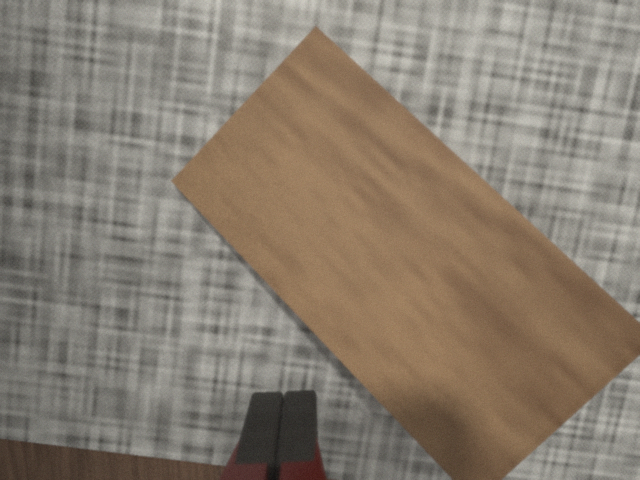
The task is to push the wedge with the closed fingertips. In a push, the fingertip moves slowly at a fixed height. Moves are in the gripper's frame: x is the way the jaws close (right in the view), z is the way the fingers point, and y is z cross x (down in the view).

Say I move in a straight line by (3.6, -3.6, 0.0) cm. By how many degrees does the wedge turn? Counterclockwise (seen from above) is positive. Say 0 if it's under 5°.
0

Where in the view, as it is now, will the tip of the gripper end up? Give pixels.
(413, 293)

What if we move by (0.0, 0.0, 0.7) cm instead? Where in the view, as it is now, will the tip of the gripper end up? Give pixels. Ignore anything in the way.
(286, 409)
